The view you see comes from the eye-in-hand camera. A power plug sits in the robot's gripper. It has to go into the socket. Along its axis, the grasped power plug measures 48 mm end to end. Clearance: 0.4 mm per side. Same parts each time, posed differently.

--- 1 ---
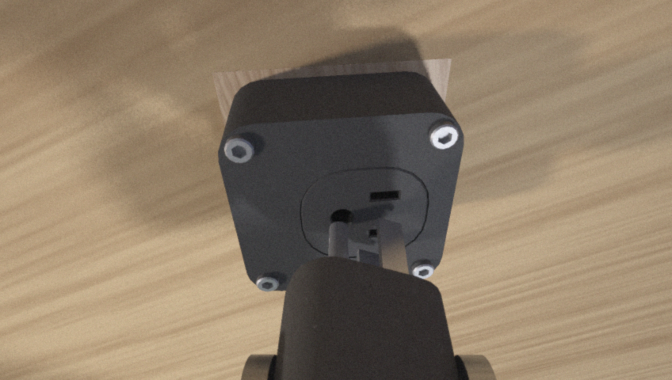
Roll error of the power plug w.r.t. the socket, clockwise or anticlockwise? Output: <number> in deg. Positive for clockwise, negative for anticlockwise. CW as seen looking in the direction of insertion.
22.0
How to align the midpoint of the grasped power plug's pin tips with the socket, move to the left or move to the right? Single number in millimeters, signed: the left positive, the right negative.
-2
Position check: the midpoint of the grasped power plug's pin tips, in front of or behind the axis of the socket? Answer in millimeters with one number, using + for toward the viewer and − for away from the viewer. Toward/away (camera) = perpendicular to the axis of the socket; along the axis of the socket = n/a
-3
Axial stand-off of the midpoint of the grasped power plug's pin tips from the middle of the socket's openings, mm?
3 mm

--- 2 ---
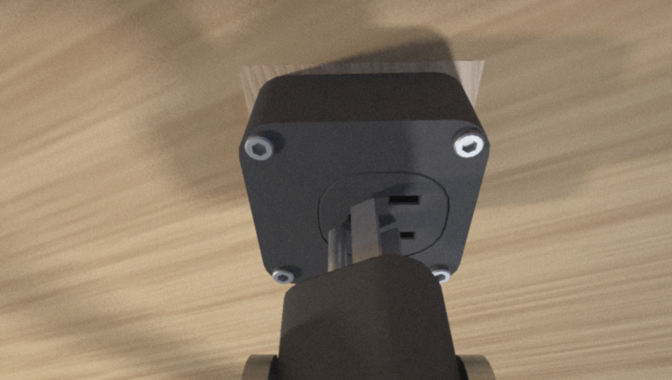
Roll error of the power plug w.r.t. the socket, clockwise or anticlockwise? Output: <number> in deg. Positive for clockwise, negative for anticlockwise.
-29.4
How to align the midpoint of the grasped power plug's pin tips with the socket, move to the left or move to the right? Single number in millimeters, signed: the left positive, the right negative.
-6
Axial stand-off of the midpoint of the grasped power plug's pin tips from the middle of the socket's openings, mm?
2 mm
